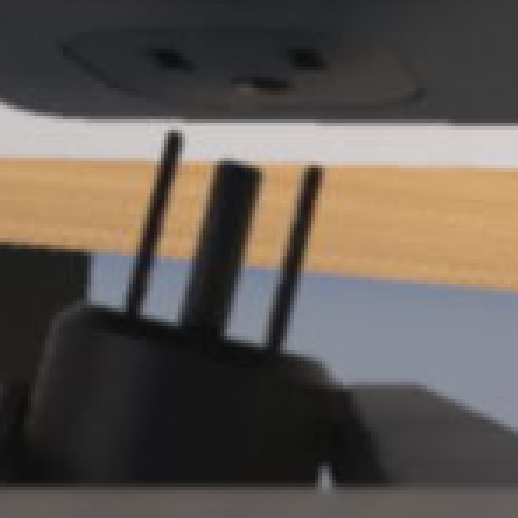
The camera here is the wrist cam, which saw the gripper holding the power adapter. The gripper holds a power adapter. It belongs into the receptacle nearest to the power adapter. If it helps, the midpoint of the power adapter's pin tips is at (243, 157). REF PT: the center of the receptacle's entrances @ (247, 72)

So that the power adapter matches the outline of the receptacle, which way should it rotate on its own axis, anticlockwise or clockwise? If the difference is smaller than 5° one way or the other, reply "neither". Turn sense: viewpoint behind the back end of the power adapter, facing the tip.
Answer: anticlockwise

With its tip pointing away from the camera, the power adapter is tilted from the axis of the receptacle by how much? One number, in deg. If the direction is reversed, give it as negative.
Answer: -3

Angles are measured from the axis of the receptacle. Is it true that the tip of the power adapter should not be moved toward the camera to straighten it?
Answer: Yes

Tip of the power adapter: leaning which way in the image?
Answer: Right

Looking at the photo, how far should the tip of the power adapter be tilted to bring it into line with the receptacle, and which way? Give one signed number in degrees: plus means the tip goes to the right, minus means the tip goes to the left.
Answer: -10°
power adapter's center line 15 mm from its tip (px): (205, 316)
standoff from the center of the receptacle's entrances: 8.2 mm
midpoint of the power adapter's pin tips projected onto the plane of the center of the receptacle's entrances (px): (248, 71)
